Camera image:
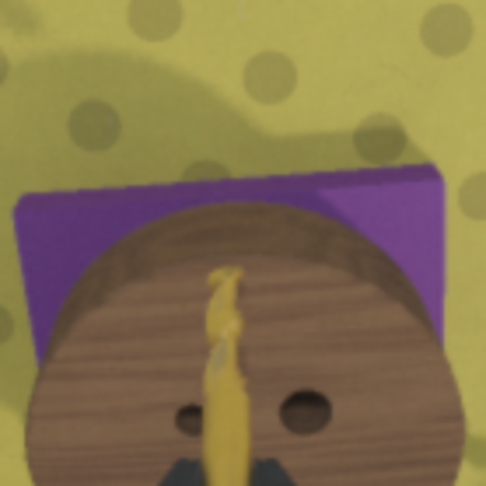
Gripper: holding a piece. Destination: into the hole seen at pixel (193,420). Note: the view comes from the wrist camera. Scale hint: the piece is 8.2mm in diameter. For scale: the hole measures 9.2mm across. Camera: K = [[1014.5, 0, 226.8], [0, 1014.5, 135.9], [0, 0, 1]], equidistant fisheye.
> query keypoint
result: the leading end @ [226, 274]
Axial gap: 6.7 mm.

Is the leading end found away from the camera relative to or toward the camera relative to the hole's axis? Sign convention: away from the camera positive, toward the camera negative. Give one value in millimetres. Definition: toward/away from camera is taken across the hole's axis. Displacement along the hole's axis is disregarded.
-41.3
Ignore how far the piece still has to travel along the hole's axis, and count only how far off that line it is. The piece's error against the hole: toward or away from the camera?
Toward
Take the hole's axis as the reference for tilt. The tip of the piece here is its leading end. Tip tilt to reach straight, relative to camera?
5.6° away from the camera.
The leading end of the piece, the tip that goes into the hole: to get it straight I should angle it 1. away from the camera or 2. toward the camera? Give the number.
1
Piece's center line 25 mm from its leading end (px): [226, 340]
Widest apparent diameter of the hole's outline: 39 px
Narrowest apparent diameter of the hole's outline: 32 px
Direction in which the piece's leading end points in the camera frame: [0.00, -0.38, 0.93]
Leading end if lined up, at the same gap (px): [192, 436]
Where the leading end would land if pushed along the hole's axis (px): [226, 262]
